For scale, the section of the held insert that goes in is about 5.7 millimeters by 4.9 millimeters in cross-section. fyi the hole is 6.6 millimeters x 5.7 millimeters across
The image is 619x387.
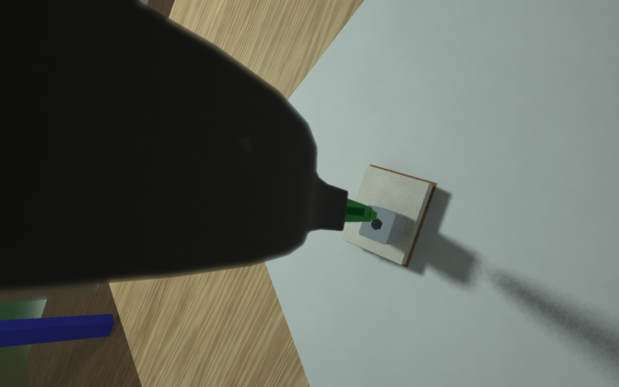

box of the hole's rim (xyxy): [371, 218, 382, 230]

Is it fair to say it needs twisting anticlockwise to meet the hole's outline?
No
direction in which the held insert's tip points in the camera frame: [0.52, 0.11, 0.85]

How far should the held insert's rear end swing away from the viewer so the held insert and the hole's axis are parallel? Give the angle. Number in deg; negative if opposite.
0

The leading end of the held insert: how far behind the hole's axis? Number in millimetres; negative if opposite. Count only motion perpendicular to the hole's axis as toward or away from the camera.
-1.1

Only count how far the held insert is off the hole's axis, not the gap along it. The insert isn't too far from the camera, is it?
No, it isn't.
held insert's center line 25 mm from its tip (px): [352, 211]
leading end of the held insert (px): [372, 215]
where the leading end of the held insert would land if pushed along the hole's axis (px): [379, 216]
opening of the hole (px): [376, 224]
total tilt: 0 degrees
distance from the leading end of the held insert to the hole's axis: 4.7 mm
